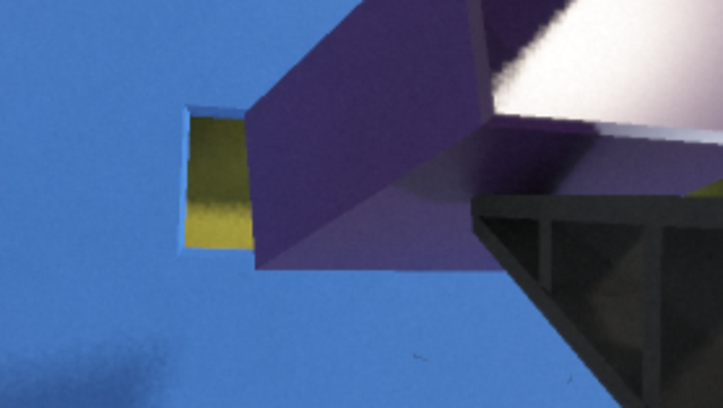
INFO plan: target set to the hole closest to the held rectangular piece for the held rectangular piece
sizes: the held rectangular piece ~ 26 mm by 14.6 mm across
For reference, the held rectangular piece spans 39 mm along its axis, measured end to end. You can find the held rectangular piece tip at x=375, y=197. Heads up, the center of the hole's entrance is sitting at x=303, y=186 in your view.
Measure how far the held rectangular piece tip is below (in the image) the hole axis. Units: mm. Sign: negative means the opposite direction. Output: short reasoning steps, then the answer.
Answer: Tip at x=375, y=197, hole at x=303, y=186
Gap along the axis ≈ 26.8 mm
Pushed straight in, it lands at x=303, y=196
Its miss has a component of 10.6 px down in the image
Scale that way ≈ 8.58 px/mm
Offset = 10.6 / 8.58 = 1.2 mm
Answer: 1.2
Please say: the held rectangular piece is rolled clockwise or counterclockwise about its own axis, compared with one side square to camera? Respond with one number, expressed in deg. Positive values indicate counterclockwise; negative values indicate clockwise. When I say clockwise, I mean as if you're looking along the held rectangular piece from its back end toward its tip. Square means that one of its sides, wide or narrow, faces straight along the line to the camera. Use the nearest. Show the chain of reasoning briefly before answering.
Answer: Across its tip, its midline runs from x=368, y=131 to x=382, y=265
Square to the camera, that would run from x=338, y=138 to x=412, y=256
So it's rolled about 30° clockwise
Answer: -30
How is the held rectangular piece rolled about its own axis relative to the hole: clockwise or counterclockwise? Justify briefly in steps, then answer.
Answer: Across its tip, its midline runs from x=368, y=131 to x=382, y=265
Matched to the hole, that would run from x=370, y=132 to x=380, y=265
So it's rolled about 2° counterclockwise
Answer: Counterclockwise
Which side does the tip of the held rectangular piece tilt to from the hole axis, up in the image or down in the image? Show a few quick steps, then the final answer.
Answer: Tip at x=375, y=197
30 mm back along its center line: x=557, y=83
If it were straight, that would be at x=507, y=199
The difference has a component of 118.3 px up in the image
At about 13.8 px/mm, that's 118.3 / 13.8 = 8.6 mm
Its back end leans asin(8.6 / 30) = 17° that way, so its tip points down in the image
Answer: Down
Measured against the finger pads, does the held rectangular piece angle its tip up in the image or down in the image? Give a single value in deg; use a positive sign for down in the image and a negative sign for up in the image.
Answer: 17
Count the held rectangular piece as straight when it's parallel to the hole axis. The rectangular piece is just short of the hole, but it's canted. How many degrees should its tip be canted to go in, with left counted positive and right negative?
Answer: -9°
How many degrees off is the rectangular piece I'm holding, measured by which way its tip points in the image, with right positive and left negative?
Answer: -9°
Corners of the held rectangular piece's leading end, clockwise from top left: x=248, y=123, x=476, y=139, x=493, y=266, x=258, y=264
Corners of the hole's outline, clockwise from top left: x=191, y=112, x=414, y=127, x=408, y=255, x=185, y=248
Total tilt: 19 degrees
